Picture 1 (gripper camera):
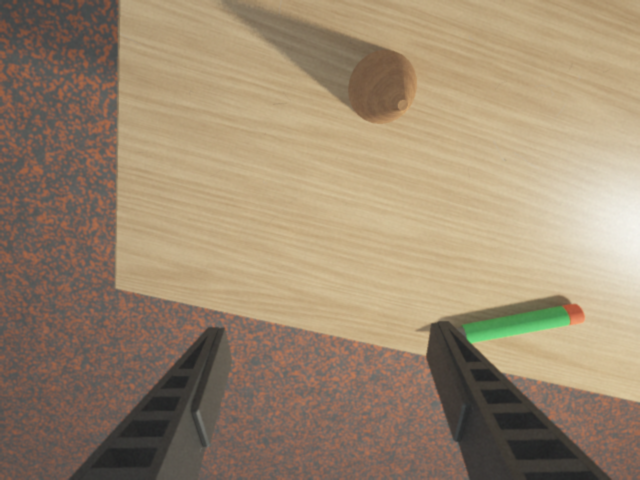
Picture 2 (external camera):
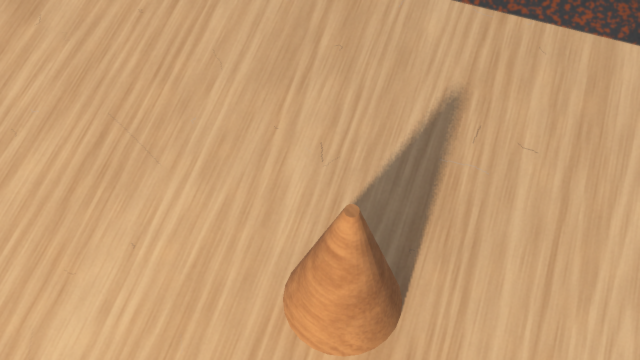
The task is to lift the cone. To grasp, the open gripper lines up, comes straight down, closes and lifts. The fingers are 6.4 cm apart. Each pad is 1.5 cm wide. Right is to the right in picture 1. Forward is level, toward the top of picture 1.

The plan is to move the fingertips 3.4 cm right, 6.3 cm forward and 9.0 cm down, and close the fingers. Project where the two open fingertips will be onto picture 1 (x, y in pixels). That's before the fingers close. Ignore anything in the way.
(330, 97) and (471, 92)

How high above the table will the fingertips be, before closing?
5.5 cm

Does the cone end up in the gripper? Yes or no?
Yes
